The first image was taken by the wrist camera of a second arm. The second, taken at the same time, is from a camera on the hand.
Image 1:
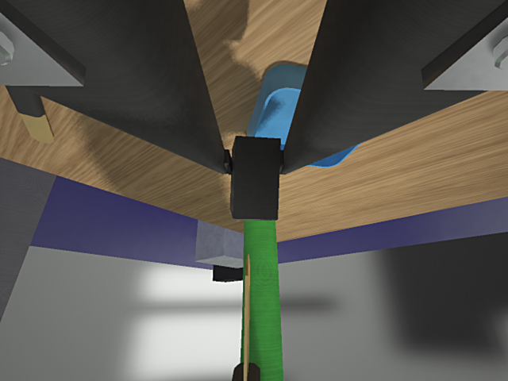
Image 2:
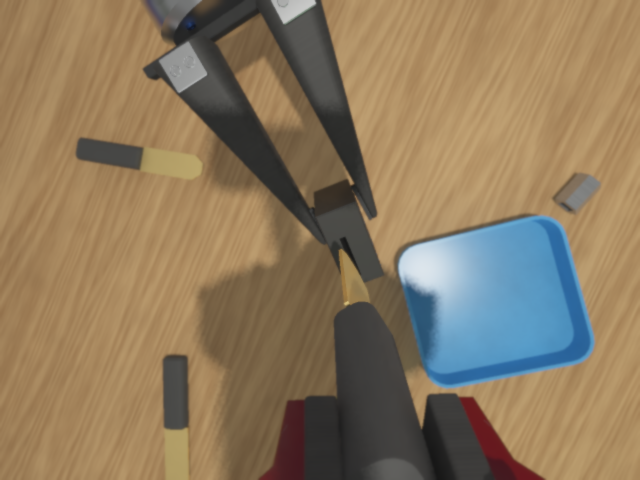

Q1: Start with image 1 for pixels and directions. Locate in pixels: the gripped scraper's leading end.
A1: [247, 255]

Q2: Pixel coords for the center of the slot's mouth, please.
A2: [245, 213]

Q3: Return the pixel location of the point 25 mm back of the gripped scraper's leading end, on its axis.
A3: [247, 304]

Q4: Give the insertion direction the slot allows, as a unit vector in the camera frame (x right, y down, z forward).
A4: [0.03, -1.00, -0.02]

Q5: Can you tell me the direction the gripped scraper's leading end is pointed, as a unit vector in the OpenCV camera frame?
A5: [0.01, -0.99, 0.11]

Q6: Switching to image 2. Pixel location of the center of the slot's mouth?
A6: [350, 257]

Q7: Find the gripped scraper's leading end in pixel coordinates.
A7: [351, 263]

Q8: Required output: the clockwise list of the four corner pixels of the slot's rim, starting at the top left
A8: [339, 238], [345, 236], [361, 275], [355, 277]

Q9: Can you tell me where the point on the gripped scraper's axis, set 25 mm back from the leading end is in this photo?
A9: [355, 286]

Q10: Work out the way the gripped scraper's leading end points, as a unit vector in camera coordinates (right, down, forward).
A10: [0.01, -0.30, 0.95]

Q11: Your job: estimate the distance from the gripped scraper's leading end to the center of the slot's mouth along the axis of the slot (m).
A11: 0.022

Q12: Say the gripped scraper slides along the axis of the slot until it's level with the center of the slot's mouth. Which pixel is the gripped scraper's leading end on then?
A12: [347, 242]

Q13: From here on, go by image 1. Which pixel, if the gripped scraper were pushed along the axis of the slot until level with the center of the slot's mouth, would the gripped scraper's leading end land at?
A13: [249, 215]

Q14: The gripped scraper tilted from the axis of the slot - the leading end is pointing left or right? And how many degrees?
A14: 1 degree left

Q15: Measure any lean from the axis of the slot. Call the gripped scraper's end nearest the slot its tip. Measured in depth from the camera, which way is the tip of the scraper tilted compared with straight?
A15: Away from the camera

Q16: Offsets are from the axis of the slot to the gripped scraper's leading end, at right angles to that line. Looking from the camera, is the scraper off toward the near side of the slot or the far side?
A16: Near side

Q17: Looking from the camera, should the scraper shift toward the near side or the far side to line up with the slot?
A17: Far side

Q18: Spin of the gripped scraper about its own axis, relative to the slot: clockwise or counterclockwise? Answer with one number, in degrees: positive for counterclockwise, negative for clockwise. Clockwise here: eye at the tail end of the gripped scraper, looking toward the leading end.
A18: 9

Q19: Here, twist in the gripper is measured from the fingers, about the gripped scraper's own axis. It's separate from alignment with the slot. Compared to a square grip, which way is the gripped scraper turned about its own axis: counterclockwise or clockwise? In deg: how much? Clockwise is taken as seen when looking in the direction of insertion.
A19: 32 degrees counterclockwise
